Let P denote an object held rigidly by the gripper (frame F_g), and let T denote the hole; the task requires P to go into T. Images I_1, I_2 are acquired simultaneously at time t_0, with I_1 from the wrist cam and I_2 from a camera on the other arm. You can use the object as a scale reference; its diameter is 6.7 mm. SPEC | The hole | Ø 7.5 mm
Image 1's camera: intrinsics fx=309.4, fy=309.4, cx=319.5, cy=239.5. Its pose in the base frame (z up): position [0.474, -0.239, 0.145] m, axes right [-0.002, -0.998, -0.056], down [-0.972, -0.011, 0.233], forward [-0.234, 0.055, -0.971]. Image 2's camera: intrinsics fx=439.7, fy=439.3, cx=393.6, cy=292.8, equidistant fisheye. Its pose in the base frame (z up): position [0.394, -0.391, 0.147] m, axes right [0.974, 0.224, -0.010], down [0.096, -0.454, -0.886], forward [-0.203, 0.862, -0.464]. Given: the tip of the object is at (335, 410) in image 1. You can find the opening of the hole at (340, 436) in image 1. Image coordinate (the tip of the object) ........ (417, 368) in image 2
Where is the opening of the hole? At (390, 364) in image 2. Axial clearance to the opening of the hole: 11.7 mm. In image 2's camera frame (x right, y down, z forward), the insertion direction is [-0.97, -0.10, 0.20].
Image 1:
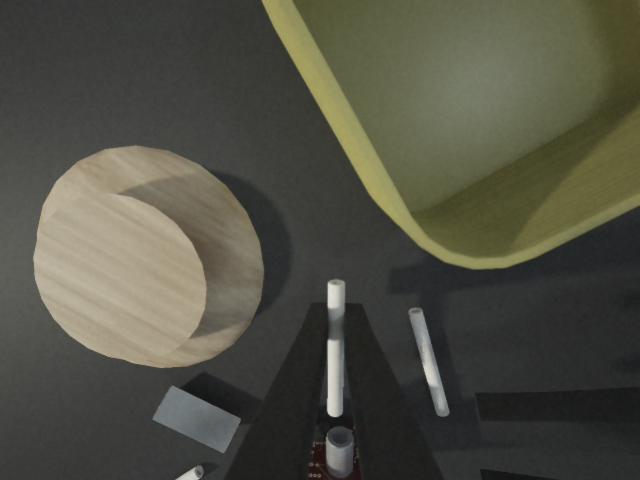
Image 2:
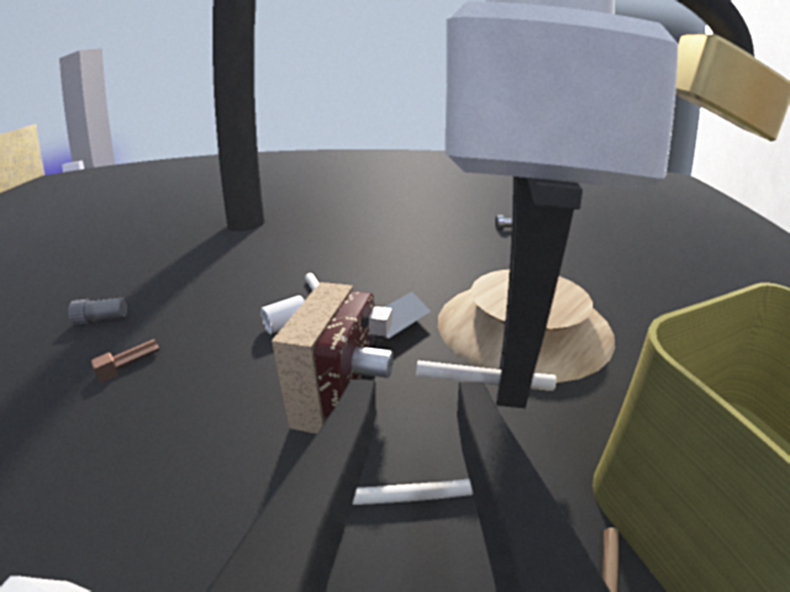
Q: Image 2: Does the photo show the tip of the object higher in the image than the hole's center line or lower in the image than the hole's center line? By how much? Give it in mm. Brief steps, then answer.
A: Leading end at (417, 368), hole at (390, 364)
Gap along the axis ≈ 11.7 mm
Pushed straight in, it lands at (391, 365)
Its miss has a component of 0.2 px down in the image
Scale that way ≈ 2.26 px/mm
Offset = 0.2 / 2.26 = 0.1 mm
So: lower, 0.1 mm
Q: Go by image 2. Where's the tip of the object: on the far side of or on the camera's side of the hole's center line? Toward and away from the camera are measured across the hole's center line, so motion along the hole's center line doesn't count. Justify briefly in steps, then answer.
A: Image 2: leading end at (417, 368), hole at (390, 364)
Image 1: leading end at (335, 410), hole at (340, 436)
Let g be the gap along the axis, d the offset away from image 2's camera, and s the offset downward in image 2
s ≈ 0.1 mm
In image 2 it looks 12.0 mm out along the axis: 0.98 g + 0.19 d = 12.0
In image 1 it looks -2.4 mm across the axis (right is positive): -0.8 d + 0.6 s = -2.4
Solving: g = 11.6 mm, d = 3.1 mm
So: far side
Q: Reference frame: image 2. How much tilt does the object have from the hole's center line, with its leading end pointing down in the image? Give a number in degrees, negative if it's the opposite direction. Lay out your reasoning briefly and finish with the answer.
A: Leading end at (417, 368)
50 mm back along its center line: (530, 380)
If it were straight, that would be at (530, 380)
The difference has a component of 0.0 px up in the image
At about 2.31 px/mm, that's 0.0 / 2.31 = 0.0 mm
Its back end leans asin(0.0 / 50) = 0° that way
So: 0
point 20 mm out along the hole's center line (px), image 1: (340, 398)
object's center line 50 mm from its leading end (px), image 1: (336, 306)
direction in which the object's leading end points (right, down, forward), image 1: [0.00, 0.97, 0.23]
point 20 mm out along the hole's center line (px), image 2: (435, 370)
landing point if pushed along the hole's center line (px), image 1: (335, 432)
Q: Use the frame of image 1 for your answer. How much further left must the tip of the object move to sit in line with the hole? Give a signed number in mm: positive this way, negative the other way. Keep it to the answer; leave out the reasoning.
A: -2.4
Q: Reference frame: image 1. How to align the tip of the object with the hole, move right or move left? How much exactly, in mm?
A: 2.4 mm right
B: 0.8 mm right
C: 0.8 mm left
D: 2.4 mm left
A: A
